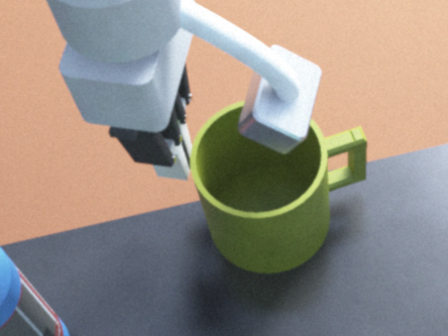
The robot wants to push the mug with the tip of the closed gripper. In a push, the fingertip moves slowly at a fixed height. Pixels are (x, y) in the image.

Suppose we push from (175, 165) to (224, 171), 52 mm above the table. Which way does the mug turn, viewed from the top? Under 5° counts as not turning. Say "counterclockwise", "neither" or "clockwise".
neither
